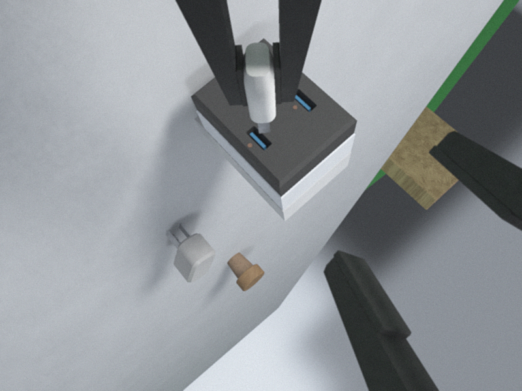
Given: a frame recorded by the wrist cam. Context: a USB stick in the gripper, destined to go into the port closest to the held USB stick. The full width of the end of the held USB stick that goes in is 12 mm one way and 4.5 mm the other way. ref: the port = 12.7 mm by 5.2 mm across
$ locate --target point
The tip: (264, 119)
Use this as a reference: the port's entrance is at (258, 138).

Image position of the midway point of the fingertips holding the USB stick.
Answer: (261, 93)
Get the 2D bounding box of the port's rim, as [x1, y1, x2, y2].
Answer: [245, 125, 272, 151]
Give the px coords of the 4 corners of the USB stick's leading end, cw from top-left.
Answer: (257, 105), (269, 104), (270, 132), (258, 133)
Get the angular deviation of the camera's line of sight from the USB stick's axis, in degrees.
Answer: 26
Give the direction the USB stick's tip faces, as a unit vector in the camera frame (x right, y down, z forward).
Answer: [0.06, 0.27, 0.96]
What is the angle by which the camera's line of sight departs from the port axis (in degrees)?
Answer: 27
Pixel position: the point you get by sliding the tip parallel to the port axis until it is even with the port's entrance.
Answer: (269, 145)
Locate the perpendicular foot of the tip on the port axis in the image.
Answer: (252, 110)
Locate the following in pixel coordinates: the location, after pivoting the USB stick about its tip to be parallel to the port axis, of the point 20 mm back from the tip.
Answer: (258, 90)
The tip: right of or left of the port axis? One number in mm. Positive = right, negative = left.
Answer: +3.7
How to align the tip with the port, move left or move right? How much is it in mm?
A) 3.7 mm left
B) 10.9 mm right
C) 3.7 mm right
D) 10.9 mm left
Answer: A
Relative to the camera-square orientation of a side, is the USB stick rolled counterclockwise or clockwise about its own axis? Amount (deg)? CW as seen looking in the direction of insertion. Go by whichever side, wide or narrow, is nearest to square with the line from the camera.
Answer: 3 degrees clockwise
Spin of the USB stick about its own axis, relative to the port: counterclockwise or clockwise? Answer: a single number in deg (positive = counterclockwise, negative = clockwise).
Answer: -39
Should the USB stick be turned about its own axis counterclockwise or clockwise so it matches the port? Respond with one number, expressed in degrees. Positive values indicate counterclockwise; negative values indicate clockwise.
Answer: +39
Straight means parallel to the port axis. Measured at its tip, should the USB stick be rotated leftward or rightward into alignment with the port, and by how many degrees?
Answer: Rightward, 2°
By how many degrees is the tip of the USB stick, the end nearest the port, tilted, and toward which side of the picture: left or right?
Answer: 2° to the left
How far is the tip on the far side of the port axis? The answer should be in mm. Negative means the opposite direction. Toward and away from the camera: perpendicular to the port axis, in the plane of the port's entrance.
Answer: -4.8
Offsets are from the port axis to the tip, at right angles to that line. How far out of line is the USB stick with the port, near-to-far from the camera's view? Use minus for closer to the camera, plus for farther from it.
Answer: -4.8 mm
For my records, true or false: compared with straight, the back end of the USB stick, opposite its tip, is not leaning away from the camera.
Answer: True
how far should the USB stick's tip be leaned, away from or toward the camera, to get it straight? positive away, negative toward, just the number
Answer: -3°
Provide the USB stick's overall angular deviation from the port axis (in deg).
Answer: 4
